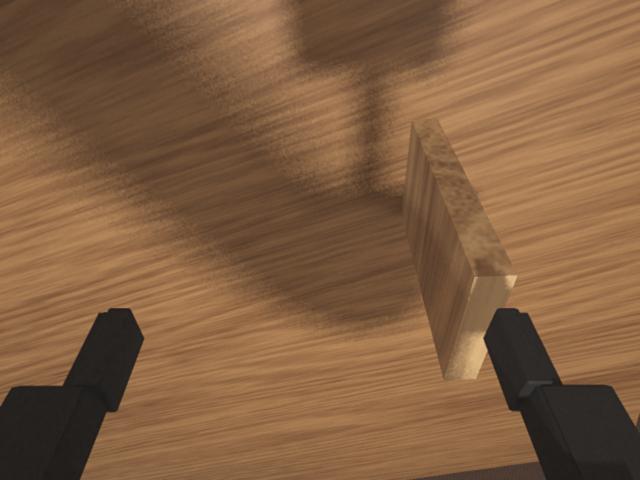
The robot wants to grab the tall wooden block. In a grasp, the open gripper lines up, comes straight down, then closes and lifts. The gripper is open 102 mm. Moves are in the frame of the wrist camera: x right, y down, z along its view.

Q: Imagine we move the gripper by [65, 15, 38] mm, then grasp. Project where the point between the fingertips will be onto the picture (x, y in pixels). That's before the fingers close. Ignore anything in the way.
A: [484, 342]

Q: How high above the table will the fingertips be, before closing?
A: 123 mm

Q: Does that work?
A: No

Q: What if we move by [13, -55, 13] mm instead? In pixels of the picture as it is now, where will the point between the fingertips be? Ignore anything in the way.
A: [356, 143]

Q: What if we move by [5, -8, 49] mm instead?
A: [327, 278]

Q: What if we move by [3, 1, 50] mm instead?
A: [323, 300]

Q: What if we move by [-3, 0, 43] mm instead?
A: [308, 301]
